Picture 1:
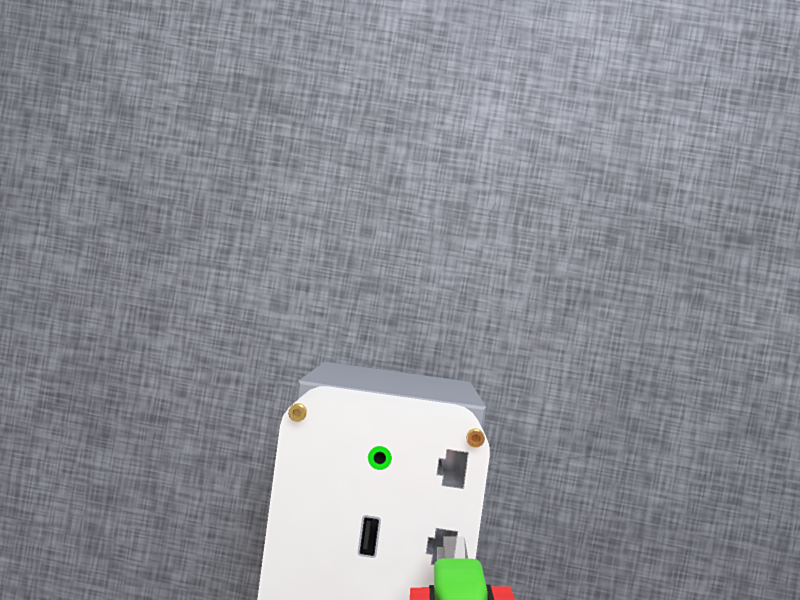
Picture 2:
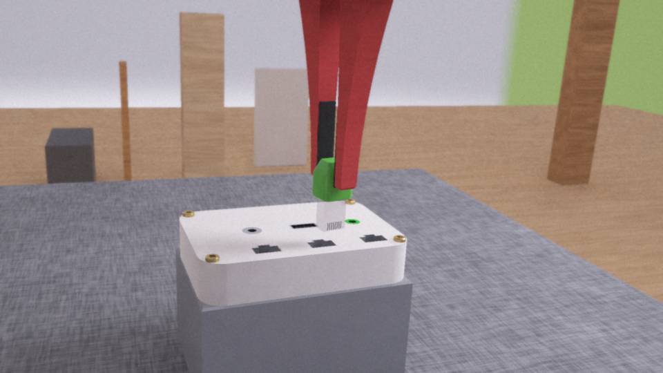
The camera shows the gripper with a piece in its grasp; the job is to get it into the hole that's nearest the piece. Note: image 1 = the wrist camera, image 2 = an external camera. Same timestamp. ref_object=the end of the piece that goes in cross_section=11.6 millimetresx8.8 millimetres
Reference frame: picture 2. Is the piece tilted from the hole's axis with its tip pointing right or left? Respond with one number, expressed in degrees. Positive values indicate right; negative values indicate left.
0
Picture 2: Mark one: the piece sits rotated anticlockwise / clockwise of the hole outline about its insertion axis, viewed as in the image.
anticlockwise
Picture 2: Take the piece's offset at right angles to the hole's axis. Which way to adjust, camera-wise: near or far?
Far.
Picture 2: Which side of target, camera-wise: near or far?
Near.
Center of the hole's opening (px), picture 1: [444, 547]
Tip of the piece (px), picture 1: [454, 554]
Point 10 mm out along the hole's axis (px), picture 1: [446, 565]
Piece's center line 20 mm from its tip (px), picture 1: [459, 595]
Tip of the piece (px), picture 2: [330, 228]
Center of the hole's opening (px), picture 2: [321, 244]
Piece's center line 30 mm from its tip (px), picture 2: [333, 164]
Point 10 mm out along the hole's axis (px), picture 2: [322, 223]
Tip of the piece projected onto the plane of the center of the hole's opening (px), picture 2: [329, 245]
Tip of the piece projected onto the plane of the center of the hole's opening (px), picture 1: [452, 540]
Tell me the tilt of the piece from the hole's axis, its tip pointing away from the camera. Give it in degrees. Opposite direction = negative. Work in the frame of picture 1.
0
